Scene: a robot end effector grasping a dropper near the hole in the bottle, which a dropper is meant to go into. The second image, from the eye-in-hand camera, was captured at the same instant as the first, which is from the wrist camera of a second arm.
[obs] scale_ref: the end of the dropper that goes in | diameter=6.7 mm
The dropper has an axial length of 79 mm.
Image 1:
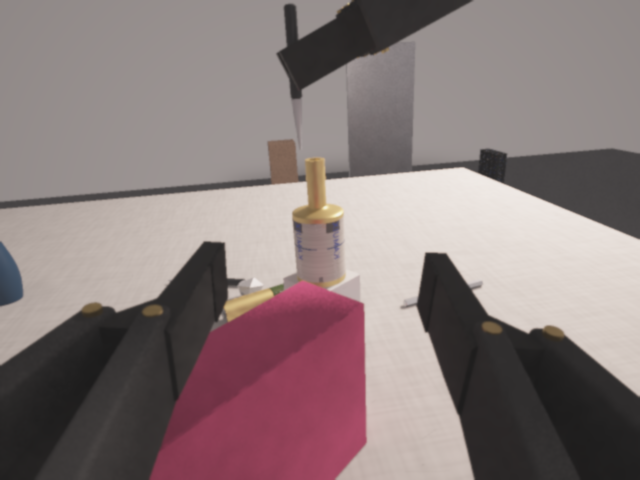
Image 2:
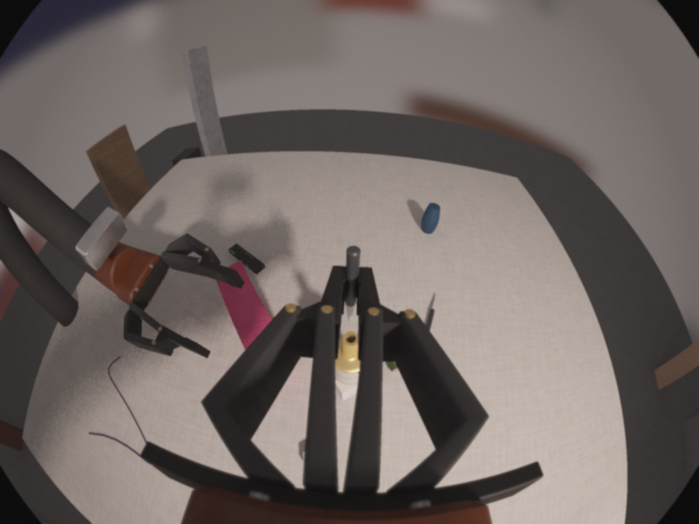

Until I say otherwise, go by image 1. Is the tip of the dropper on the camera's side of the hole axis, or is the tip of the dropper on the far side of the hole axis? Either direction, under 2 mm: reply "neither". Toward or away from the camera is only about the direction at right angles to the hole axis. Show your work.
Image 1: bottom at (300, 149), hole at (314, 159)
Image 2: bottom at (349, 323), hole at (350, 338)
Let g be the gap along the axis, d the offset away from image 1's camera, and s the offset to the right in image 1
s ≈ -8.6 mm
In image 1 it looks 6.4 mm out along the axis: 0.98 g + 0.18 d = 6.4
In image 2 it looks -2.0 mm across the axis (right is positive): 0.99 d - 0.13 s = -2.0
Solving: g = 7.1 mm, d = -3.1 mm
So: Camera's side

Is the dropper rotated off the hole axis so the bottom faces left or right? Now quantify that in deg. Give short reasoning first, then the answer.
Bottom at (300, 149)
50 mm back along its center line: (293, 61)
If it were straight, that would be at (293, 61)
The difference has a component of 0.1 px left
At about 1.75 px/mm, that's 0.1 / 1.75 = 0.1 mm
Its top leans asin(0.1 / 50) = 0° that way
So: 0°
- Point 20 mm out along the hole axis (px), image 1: (312, 126)
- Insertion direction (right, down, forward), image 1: [0.05, 0.93, 0.37]
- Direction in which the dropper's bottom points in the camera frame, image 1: [0.06, 0.93, 0.36]
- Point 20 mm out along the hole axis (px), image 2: (351, 326)
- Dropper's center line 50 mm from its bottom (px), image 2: (351, 283)
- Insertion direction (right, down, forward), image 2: [-0.02, 0.65, 0.76]
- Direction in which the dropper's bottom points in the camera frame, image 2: [-0.03, 0.65, 0.76]
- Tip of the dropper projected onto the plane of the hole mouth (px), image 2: (349, 327)
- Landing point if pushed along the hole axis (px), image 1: (301, 161)

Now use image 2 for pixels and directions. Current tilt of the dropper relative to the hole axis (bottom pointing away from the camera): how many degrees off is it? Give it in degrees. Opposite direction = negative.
0

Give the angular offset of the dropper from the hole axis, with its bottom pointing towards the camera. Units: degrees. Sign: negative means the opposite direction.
0
